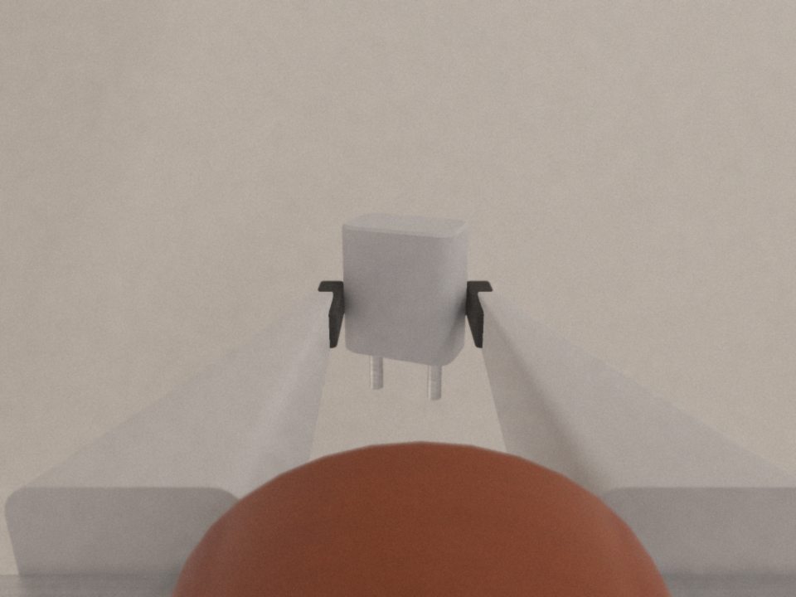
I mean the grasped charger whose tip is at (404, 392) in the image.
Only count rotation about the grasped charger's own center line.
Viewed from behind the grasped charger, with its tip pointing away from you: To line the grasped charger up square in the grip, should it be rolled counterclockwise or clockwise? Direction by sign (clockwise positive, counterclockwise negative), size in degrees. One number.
-21
